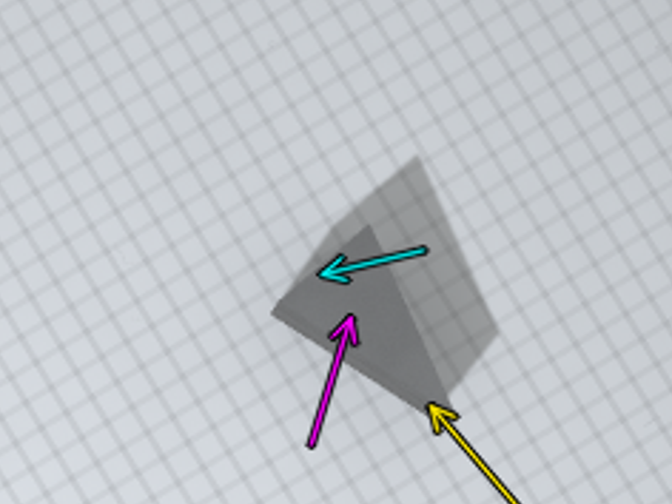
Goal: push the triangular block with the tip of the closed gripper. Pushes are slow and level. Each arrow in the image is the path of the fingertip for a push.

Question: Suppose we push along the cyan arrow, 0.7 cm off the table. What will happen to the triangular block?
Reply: It slides, and turns counterclockwise by about 45° (seen from above).
